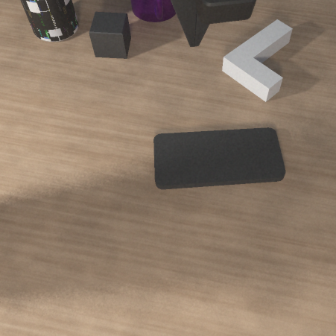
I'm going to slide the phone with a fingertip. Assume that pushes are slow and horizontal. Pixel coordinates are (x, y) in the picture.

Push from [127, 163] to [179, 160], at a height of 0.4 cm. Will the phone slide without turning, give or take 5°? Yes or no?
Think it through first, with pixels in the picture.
In the picture, it goes mostly right.
The center of mass is at [218, 157].
The push's line passes through the center of mass.
Pushing right, through the center of mass, slides it with almost no turn.
Answer: Yes
